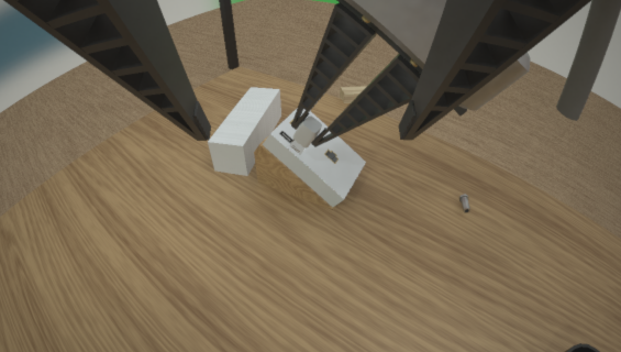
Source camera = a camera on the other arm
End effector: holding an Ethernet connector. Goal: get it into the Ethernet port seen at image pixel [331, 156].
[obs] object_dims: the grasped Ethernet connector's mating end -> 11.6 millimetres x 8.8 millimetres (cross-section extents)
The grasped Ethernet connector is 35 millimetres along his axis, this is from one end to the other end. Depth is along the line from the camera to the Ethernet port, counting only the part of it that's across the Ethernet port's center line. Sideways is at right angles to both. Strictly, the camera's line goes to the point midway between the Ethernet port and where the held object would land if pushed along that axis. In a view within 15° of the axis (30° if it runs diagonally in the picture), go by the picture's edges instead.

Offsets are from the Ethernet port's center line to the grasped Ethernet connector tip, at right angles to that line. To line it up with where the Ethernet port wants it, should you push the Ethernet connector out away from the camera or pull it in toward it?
Push out

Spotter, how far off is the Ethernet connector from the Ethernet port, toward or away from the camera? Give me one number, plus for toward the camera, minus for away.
+36 mm

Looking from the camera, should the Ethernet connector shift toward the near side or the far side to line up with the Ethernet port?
Far side

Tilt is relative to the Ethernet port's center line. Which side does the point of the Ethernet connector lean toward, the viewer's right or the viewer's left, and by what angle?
The viewer's right, 5°

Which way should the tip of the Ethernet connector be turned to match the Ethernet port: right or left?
Left

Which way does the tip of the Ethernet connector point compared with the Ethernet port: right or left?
Right

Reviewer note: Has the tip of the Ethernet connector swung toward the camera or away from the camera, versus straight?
The tip has swung 7° away from the camera.

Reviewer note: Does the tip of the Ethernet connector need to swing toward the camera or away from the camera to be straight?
The tip needs to swing 7° toward the camera.

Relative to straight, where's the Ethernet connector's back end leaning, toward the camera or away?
It's leaning toward the camera.

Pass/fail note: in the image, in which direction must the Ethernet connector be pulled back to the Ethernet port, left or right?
Right
